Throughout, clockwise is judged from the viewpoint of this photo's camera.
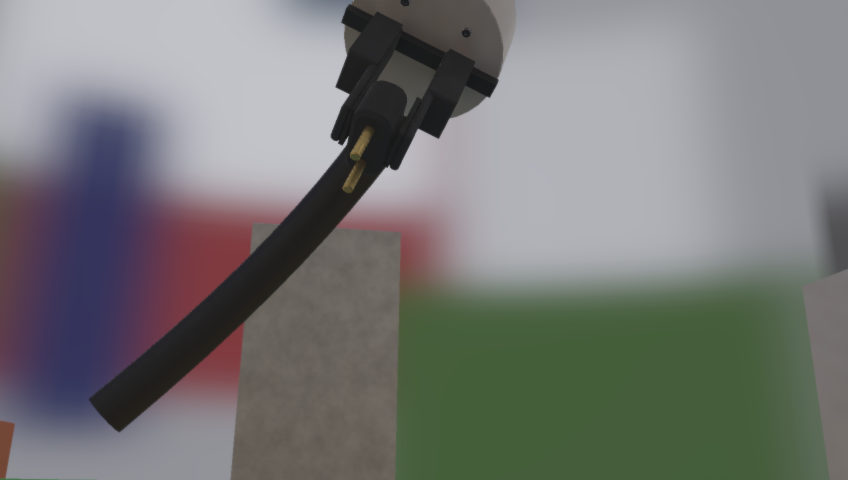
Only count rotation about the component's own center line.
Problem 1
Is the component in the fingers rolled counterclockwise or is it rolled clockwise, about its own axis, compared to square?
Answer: counterclockwise

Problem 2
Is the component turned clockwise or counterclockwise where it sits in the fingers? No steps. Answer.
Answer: counterclockwise
